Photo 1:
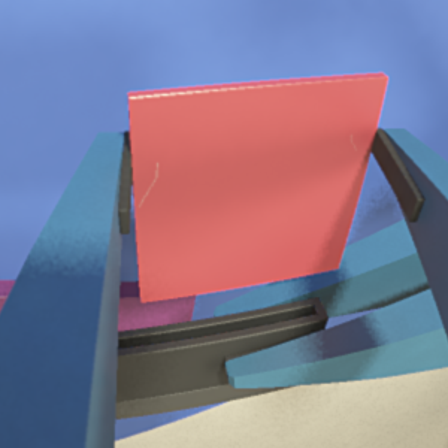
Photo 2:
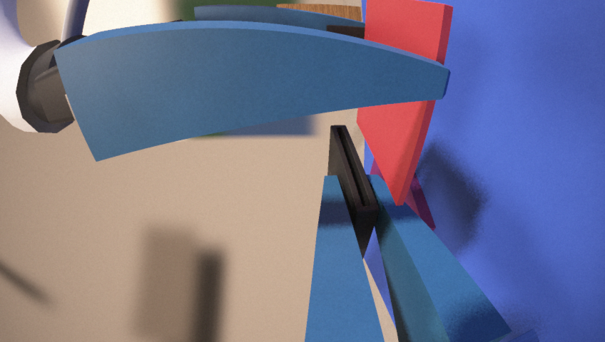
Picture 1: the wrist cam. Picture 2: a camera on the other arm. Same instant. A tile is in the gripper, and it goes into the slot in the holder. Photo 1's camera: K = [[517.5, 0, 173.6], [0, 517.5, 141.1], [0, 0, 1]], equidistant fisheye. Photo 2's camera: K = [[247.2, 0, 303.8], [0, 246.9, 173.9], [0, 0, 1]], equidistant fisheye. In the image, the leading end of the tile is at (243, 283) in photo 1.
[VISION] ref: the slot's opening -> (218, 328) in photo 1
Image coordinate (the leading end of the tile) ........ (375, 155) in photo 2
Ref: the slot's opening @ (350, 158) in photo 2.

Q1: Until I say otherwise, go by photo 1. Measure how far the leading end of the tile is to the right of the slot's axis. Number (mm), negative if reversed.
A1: 6.0
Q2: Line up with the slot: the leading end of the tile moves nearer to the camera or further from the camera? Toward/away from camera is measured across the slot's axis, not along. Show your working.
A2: Photo 1: leading end at (243, 283), slot at (218, 328)
Photo 2: leading end at (375, 155), slot at (350, 158)
Let g be the gap along the axis, d the offset away from photo 1's camera, and s the offset to the right in photo 1
s ≈ 6.0 mm
In photo 1 it looks 14.7 mm out along the axis: 0.59 g + 0.81 d - 0.03 s = 14.7
In photo 2 it looks 3.2 mm out along the axis: 0.81 g - 0.04 d - 0.58 s = 3.2
Solving: g = 8.8 mm, d = 11.9 mm
Answer: nearer
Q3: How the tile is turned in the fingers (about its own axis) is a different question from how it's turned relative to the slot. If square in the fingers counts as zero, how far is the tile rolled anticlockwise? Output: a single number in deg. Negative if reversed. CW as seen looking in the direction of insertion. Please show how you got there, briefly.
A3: Across its leading end, its midline runs from (140, 299) to (336, 265)
Square in the fingers, that would run from (139, 286) to (341, 277)
So it's rolled about 9° anticlockwise
Answer: 9
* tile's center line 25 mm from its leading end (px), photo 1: (251, 225)
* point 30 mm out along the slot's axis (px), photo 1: (225, 263)
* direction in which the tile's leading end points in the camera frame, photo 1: [0.00, 0.83, 0.55]
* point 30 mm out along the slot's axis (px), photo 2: (357, 104)
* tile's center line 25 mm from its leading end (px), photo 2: (384, 106)
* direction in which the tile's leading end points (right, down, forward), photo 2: [0.01, 0.76, 0.65]
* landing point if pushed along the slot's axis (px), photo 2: (372, 169)
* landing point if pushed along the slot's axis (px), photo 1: (241, 301)
